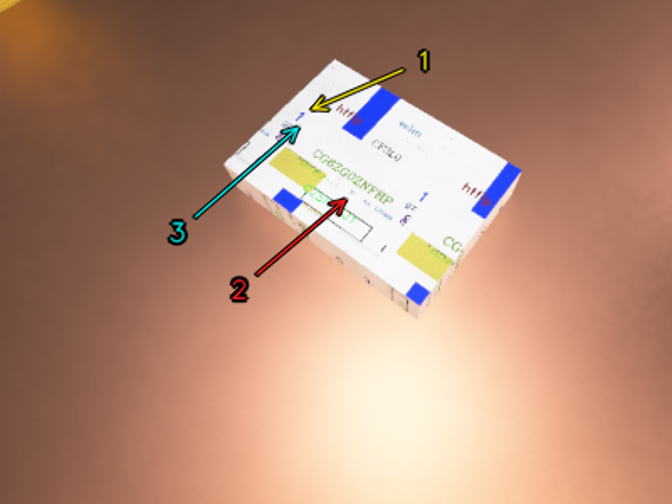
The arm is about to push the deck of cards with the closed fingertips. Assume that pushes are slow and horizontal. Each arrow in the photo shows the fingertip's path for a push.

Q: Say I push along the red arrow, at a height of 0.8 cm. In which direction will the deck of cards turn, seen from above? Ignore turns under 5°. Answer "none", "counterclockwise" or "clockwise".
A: none
